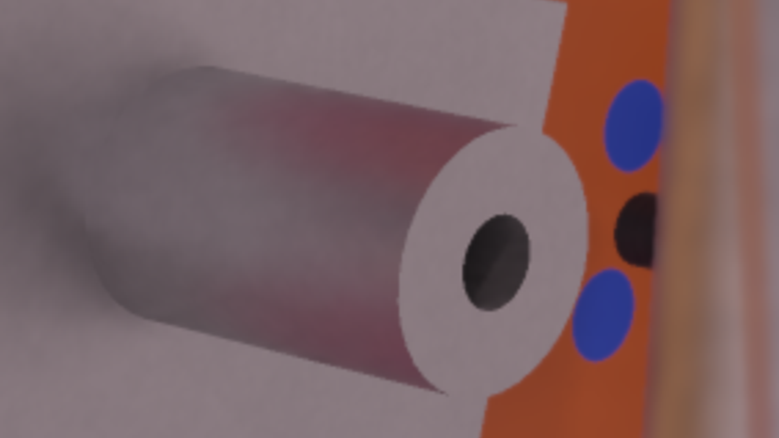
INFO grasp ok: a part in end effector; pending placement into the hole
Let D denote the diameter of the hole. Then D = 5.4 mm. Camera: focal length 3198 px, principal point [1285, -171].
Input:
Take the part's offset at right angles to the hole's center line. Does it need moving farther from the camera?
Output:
Yes.
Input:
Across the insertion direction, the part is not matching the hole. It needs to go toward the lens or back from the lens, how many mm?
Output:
Back from the lens, 4 mm.
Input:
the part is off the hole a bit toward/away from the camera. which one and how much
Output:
toward, 4 mm
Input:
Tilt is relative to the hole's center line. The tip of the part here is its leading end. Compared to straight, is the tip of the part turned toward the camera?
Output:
No
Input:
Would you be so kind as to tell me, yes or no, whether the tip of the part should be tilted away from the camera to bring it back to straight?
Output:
No
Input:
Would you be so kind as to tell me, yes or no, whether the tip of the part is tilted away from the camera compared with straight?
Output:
Yes
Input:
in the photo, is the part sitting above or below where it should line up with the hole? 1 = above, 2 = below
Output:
1
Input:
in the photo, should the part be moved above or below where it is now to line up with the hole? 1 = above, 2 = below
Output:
2
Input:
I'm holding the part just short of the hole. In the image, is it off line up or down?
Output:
up
